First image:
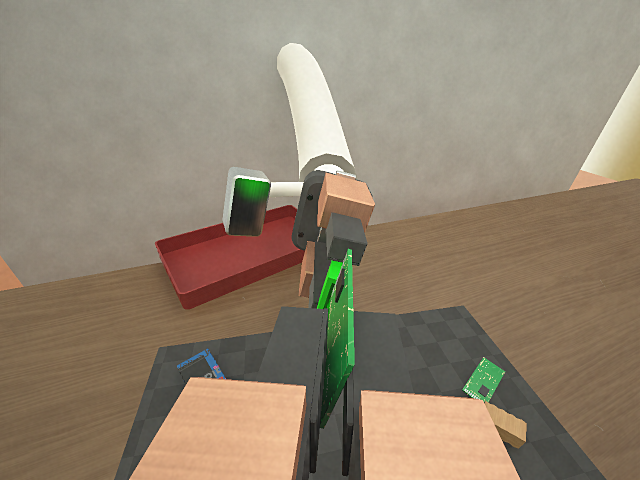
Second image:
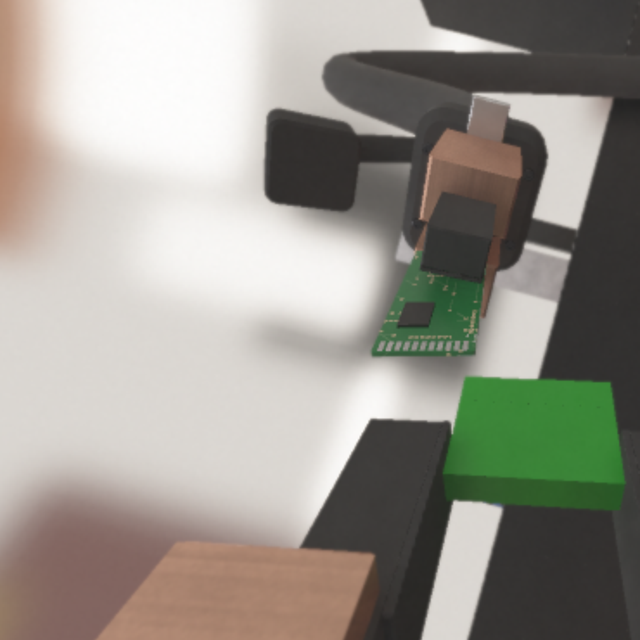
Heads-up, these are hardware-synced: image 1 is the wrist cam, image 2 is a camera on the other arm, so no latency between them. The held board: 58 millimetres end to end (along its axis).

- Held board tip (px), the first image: x=340, y=273
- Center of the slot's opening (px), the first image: x=327, y=302
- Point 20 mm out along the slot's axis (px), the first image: x=321, y=331
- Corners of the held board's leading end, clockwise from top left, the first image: x=348, y=248, x=351, y=249, x=334, y=295, x=330, y=294
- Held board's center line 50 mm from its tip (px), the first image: x=336, y=371
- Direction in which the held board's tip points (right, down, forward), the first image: [0.06, -0.42, 0.91]
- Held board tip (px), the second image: x=422, y=354
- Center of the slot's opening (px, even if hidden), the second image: x=536, y=392
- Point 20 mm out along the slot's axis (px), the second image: x=539, y=334
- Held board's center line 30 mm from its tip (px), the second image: x=440, y=292
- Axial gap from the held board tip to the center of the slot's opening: 11.3 mm
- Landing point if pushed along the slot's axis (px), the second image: x=410, y=387
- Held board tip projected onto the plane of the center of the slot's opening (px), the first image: x=343, y=259
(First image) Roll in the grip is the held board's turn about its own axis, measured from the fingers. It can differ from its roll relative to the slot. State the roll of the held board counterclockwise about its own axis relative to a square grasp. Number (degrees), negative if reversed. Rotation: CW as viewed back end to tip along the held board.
-15
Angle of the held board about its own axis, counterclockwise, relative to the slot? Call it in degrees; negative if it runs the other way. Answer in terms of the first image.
-1
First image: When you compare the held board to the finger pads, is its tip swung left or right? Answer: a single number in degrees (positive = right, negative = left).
0
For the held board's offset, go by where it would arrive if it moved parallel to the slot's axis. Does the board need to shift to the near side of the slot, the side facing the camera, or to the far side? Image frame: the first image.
far
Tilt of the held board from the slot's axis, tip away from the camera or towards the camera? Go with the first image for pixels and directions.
Away
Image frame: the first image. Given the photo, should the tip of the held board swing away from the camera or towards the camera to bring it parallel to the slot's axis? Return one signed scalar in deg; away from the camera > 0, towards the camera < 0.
-3
